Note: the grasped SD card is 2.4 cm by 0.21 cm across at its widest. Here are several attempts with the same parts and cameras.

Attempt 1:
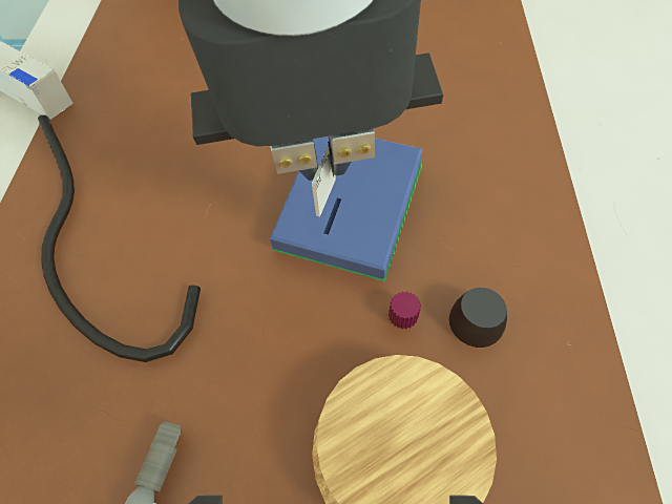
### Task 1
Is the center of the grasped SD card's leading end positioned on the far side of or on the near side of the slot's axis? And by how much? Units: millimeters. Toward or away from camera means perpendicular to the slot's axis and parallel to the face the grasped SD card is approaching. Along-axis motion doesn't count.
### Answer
Near side, 4.5 mm
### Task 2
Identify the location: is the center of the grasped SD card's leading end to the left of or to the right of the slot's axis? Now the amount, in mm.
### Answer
Left, 2.5 mm
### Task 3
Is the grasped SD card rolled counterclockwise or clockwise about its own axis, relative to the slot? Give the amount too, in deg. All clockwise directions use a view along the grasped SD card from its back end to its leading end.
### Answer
Clockwise, 2°
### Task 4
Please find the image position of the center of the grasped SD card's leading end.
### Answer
[325, 197]
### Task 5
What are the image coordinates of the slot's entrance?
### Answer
[332, 215]
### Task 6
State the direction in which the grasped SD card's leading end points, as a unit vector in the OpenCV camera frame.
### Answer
[0.03, 0.42, 0.90]
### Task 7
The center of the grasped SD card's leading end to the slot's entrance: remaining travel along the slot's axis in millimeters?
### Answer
28.0 mm

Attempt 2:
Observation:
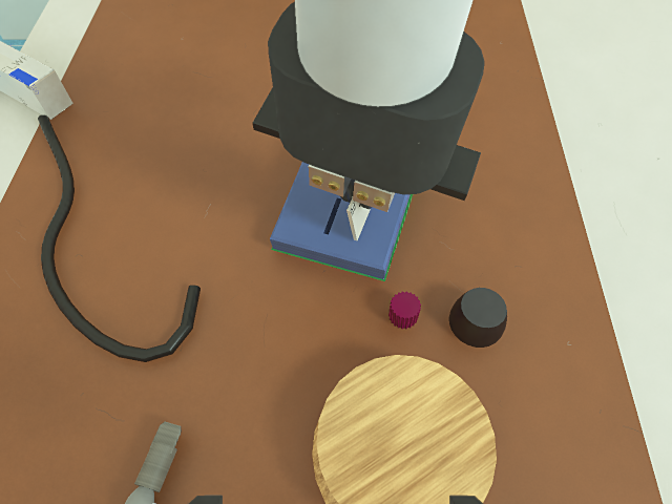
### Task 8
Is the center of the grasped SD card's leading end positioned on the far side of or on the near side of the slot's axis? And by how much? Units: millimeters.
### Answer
Near side, 7.4 mm
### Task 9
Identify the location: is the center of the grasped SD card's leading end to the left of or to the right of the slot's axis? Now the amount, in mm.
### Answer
Right, 17.1 mm
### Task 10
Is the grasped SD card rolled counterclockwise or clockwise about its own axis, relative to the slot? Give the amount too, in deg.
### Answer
Clockwise, 3°
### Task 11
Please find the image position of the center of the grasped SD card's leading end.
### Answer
[362, 222]
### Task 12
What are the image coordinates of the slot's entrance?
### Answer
[332, 215]
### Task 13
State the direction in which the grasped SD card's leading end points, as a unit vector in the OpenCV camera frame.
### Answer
[0.15, 0.45, 0.88]
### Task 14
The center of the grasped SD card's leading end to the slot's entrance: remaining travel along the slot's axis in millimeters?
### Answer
2.5 mm

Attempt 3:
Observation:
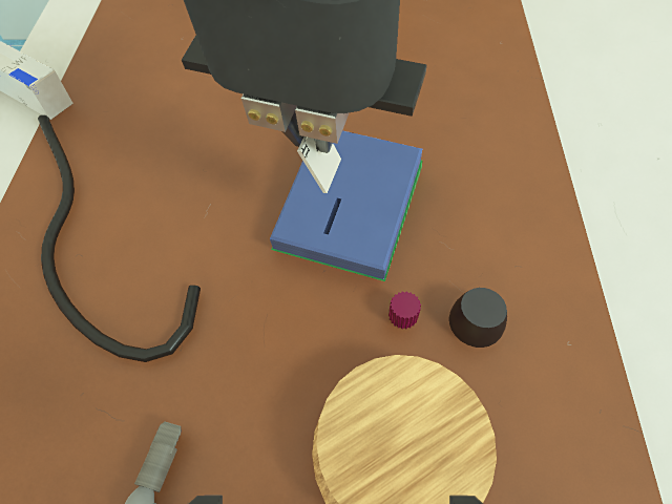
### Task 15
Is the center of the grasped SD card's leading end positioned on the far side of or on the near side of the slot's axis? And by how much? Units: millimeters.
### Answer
Far side, 6.2 mm
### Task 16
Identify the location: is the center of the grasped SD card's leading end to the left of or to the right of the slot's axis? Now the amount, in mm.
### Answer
Right, 2.5 mm
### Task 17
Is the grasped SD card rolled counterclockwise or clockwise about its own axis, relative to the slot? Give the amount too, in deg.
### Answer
Counterclockwise, 1°
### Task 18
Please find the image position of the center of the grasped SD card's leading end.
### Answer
[332, 176]
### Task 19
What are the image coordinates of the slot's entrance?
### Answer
[332, 215]
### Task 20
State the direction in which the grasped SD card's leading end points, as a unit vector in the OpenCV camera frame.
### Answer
[0.38, 0.55, 0.74]
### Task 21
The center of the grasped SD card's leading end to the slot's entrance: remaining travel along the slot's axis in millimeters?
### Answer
31.5 mm

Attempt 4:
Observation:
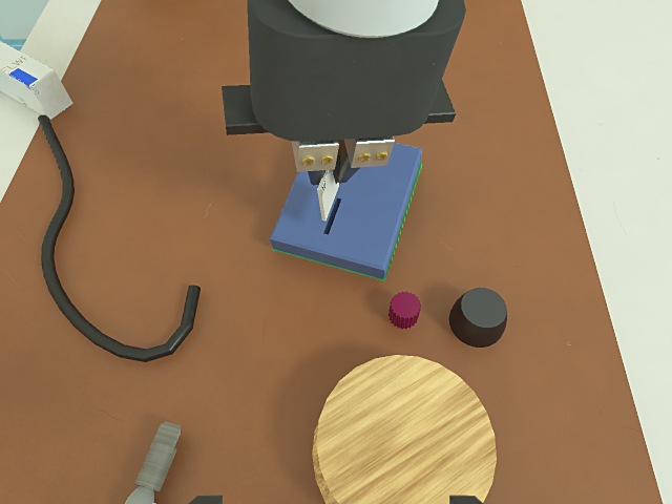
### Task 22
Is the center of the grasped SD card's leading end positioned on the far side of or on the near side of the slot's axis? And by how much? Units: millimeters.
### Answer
Near side, 0.3 mm
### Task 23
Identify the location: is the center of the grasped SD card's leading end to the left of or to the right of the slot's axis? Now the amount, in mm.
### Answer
Left, 0.1 mm
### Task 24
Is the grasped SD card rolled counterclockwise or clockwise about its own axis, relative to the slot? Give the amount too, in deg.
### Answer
0°
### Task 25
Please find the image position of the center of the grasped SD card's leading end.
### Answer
[330, 202]
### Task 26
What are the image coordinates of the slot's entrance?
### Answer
[332, 215]
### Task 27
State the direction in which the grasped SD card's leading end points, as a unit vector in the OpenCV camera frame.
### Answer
[0.05, 0.43, 0.90]
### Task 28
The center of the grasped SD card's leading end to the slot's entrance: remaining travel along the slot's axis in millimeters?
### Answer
15.2 mm

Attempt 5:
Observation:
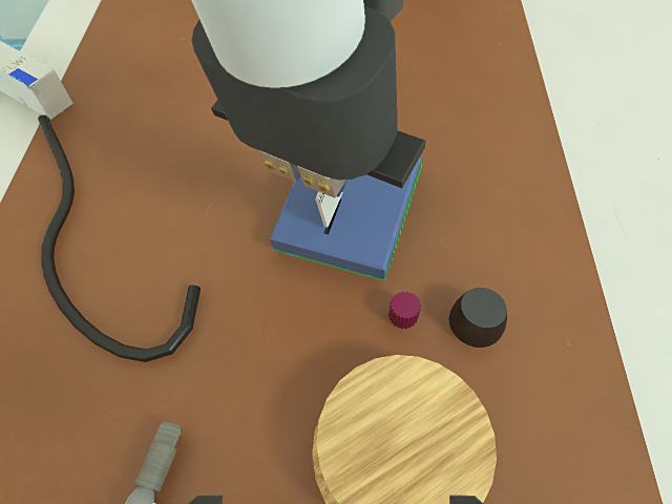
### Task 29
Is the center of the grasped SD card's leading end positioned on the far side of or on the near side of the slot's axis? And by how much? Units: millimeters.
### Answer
Far side, 2.2 mm
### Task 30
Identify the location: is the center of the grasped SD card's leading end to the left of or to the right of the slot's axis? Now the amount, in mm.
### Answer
Right, 1.0 mm
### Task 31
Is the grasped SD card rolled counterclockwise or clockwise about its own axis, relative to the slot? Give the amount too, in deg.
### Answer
Clockwise, 3°
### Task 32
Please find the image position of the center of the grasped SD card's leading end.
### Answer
[333, 209]
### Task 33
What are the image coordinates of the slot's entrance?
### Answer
[332, 215]
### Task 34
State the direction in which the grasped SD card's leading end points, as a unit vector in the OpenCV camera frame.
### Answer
[0.13, 0.41, 0.90]
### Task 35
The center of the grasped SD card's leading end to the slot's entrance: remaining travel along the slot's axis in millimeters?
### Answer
3.3 mm

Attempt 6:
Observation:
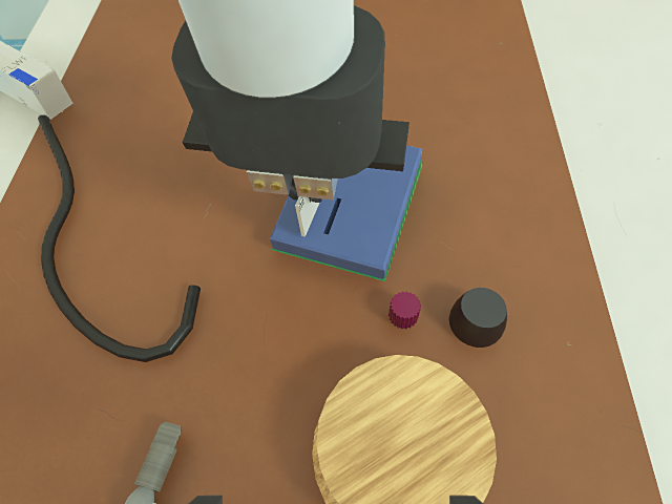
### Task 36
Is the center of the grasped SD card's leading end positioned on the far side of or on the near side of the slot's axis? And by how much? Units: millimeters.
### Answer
Near side, 1.9 mm
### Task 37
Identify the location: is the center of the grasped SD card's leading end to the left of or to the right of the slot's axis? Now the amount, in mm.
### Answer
Left, 12.9 mm
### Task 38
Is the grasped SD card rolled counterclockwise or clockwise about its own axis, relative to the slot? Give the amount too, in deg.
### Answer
Clockwise, 1°
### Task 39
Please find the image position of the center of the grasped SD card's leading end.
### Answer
[310, 219]
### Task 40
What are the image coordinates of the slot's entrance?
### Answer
[332, 215]
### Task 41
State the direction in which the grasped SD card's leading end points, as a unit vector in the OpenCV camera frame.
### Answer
[0.05, 0.47, 0.88]
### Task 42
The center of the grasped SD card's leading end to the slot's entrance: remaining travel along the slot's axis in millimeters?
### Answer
3.4 mm
